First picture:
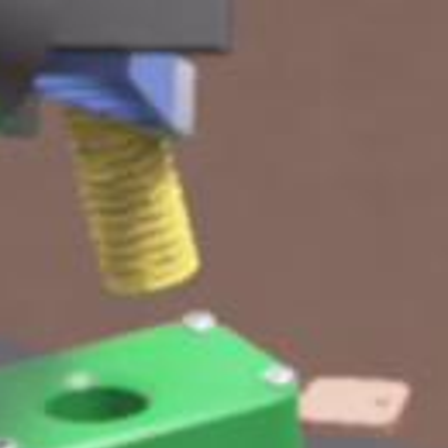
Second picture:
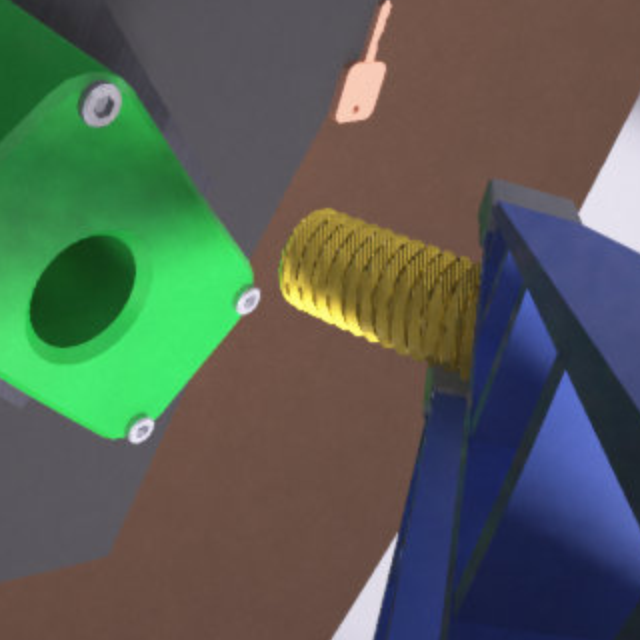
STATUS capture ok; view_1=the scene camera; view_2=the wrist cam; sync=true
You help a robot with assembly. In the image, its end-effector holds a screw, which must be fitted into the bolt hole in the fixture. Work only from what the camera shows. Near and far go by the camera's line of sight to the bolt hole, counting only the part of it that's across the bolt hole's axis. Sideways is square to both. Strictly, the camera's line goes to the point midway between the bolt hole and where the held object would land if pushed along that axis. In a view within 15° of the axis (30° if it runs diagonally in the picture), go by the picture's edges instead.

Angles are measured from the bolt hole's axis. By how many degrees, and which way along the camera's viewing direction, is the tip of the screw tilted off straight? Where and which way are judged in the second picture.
6° away from the camera
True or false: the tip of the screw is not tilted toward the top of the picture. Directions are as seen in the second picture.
True
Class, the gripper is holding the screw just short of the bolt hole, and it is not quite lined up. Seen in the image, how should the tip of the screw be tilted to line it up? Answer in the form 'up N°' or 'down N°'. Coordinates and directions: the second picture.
up 8°
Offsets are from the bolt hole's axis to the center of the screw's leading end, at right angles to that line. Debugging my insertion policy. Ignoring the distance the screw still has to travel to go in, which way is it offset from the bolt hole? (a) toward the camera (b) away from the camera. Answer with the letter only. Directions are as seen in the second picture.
b
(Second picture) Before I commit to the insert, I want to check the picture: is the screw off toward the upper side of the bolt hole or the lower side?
It's off toward the upper side in the picture.
